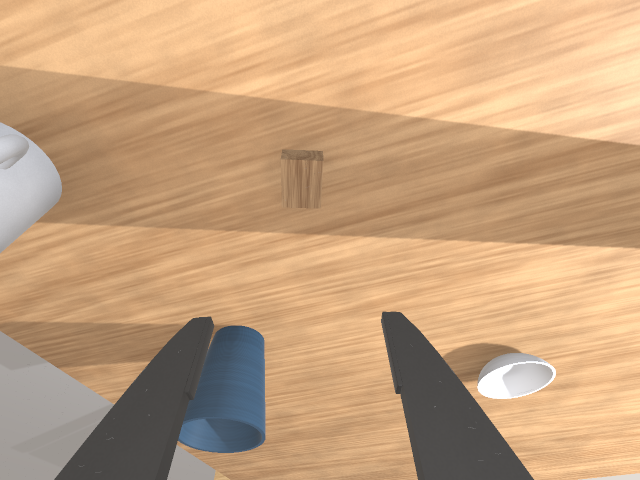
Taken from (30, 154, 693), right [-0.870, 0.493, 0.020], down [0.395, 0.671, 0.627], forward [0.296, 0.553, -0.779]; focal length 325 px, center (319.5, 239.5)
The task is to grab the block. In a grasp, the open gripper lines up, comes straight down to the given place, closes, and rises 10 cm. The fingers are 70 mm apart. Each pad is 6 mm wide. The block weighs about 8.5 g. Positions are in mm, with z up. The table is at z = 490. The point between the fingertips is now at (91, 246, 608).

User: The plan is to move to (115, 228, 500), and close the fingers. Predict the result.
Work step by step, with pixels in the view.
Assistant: Open fingertips: (205, 183) and (310, 180)
Their height above the table: 10 mm
Way in: a finger hits the block at (312, 180).
Answer: A finger hits the block on the way in.

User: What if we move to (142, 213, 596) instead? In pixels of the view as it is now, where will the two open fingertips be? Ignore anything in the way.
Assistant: (77, 294) and (239, 289)

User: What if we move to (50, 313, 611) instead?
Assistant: (370, 370) and (515, 366)
